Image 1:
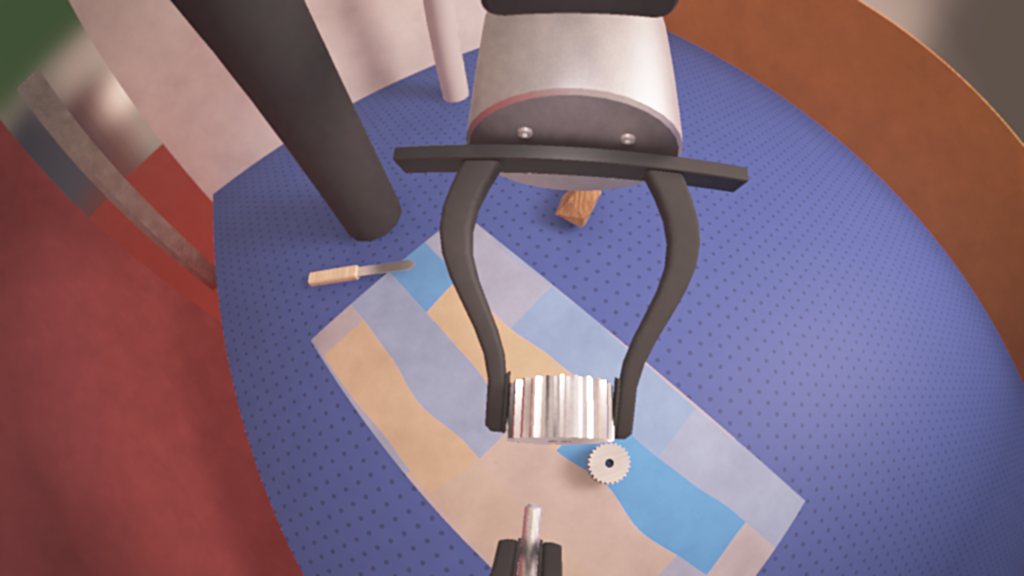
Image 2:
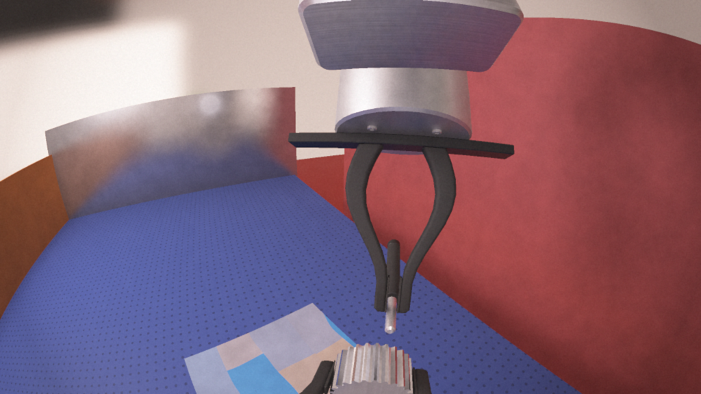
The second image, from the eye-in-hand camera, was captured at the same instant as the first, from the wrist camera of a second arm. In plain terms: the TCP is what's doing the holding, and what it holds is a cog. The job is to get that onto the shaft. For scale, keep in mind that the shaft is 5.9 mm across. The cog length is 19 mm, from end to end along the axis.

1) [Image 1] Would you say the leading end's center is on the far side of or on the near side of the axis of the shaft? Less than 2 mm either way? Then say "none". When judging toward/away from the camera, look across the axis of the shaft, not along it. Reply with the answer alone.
none
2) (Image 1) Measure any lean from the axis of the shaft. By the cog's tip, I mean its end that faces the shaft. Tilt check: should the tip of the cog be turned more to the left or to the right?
left
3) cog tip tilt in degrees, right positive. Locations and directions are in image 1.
3
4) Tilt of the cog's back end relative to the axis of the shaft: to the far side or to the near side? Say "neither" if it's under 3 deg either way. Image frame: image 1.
neither
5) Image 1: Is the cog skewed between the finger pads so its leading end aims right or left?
right
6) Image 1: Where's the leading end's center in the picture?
[559, 441]
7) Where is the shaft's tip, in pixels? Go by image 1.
[533, 504]
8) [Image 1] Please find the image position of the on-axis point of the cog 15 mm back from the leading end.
[560, 398]
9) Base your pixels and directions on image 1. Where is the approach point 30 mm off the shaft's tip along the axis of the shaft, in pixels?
[541, 417]
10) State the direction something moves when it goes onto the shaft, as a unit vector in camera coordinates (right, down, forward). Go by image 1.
[-0.09, 0.89, -0.45]
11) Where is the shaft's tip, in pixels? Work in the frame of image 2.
[390, 331]
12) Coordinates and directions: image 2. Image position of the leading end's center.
[373, 364]
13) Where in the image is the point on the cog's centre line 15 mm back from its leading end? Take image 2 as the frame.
[371, 390]
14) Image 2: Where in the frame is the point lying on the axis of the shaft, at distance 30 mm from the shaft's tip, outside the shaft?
[386, 379]
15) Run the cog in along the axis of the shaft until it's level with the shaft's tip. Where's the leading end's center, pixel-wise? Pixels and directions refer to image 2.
[377, 330]
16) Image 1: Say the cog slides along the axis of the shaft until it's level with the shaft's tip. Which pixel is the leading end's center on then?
[554, 505]
